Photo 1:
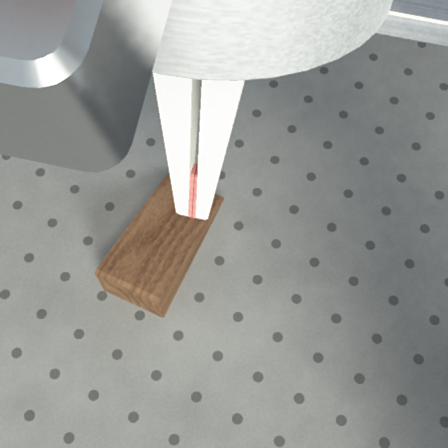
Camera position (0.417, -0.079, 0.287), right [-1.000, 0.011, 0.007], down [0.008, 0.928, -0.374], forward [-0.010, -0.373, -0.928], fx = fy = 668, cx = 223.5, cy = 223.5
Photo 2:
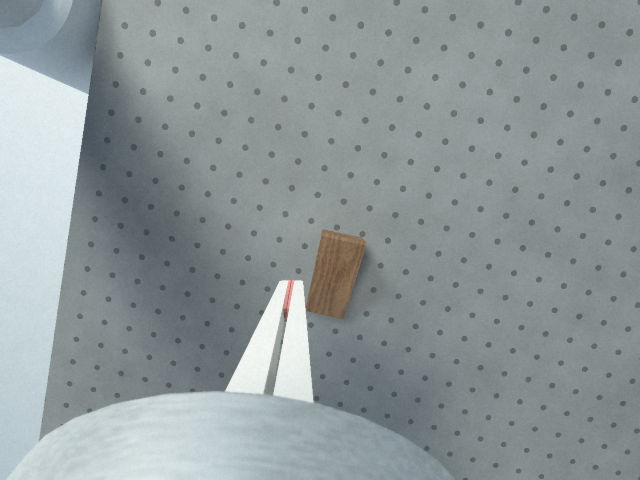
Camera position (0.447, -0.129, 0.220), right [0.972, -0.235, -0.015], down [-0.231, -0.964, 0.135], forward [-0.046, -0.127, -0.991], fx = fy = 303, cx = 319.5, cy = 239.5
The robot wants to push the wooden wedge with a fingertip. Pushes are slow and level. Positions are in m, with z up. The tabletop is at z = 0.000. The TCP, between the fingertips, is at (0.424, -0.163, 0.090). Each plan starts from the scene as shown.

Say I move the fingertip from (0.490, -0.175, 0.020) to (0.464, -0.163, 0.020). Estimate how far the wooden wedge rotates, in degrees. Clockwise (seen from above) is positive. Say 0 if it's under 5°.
-11

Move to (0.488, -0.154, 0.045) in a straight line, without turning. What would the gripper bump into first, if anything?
Nothing

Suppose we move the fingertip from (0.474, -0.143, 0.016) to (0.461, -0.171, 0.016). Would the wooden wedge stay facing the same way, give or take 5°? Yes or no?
No

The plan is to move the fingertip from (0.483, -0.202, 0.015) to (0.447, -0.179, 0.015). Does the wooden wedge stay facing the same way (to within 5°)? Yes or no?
Yes

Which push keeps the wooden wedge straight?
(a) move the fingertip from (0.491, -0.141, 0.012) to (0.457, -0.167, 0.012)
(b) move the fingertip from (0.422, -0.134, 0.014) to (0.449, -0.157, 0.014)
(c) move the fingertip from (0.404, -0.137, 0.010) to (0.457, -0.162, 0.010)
(a)

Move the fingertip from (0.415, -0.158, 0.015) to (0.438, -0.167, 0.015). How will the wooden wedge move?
It slides, and turns clockwise by about 10° (seen from above).

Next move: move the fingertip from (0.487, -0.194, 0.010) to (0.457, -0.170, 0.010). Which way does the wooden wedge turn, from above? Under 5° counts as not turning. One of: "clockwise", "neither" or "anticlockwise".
anticlockwise

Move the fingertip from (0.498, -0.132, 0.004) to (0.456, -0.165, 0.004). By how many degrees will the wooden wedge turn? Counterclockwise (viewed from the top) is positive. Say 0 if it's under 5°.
0

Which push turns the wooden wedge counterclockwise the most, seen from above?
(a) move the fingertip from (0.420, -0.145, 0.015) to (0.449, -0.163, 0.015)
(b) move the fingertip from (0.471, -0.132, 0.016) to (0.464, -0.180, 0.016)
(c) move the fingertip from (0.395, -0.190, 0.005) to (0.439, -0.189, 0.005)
(c)
